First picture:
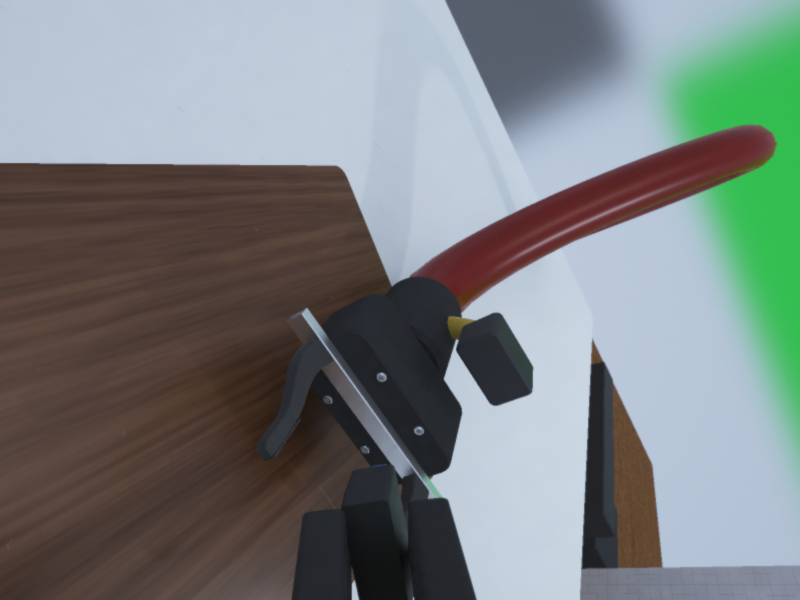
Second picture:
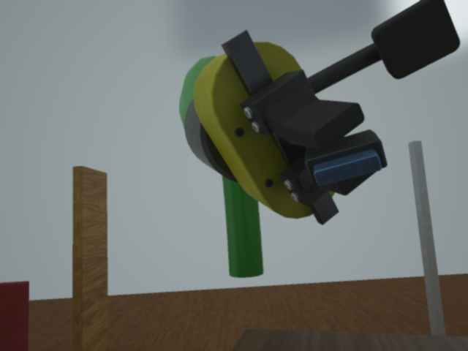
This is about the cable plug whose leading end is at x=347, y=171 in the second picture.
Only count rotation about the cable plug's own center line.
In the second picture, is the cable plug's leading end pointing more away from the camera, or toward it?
Toward

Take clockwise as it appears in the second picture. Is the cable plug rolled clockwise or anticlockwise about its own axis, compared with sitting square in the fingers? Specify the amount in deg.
Clockwise, 7°

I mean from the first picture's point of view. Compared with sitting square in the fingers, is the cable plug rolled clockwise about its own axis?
No

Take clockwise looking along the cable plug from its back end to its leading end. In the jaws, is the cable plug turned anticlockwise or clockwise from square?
Anticlockwise
